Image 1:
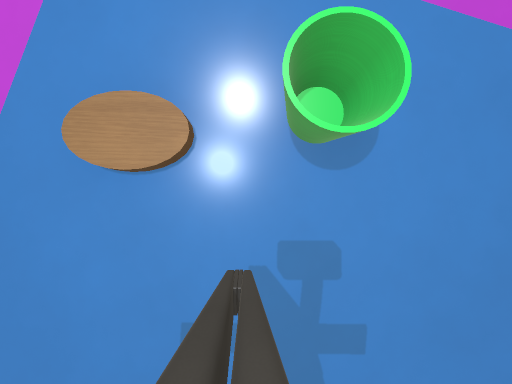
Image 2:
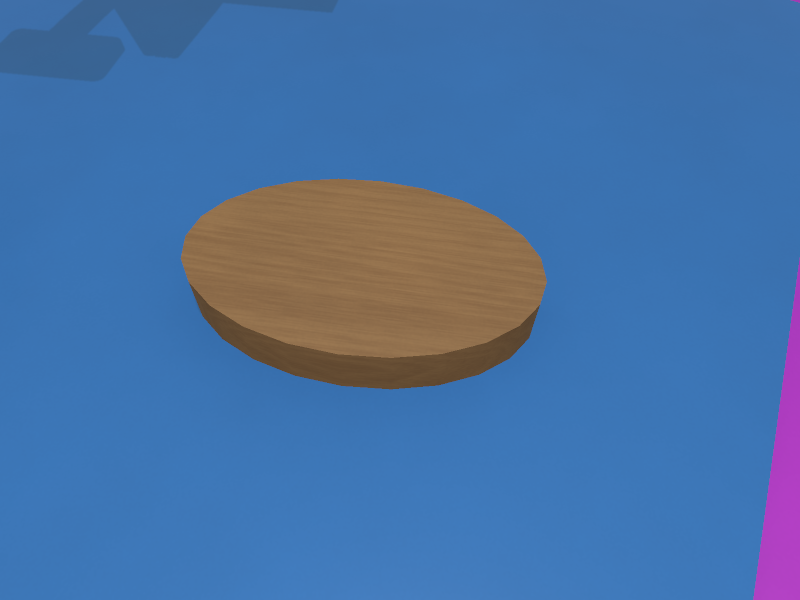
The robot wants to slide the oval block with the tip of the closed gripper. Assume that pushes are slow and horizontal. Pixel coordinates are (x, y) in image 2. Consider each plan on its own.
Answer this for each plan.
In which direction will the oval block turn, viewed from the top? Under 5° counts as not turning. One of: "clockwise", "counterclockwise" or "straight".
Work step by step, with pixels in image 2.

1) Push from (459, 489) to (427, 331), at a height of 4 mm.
Center of mass: (362, 276)
Looking along the push, its line passes 16 mm right of the center of mass.
Pushing on the right turns it counterclockwise.
Answer: counterclockwise

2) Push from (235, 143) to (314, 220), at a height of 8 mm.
Center of mass: (362, 276)
Looking along the push, its line passes 2 mm left of the center of mass.
That leaves almost no lever to turn it.
Answer: straight

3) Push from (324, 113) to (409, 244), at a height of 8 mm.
Center of mass: (362, 276)
Looking along the push, its line passes 17 mm left of the center of mass.
Pushing on the left turns it clockwise.
Answer: clockwise

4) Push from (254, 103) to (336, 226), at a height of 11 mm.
Center of mass: (362, 276)
The line of the push goes through the center of mass.
That leaves almost no lever to turn it.
Answer: straight

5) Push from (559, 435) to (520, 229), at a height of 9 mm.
Center of mass: (362, 276)
Looking along the push, its line passes 46 mm right of the center of mass.
Pushing on the right turns it counterclockwise.
Answer: counterclockwise

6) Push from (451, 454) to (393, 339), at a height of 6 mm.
Center of mass: (362, 276)
The line of the push goes through the center of mass.
That leaves almost no lever to turn it.
Answer: straight
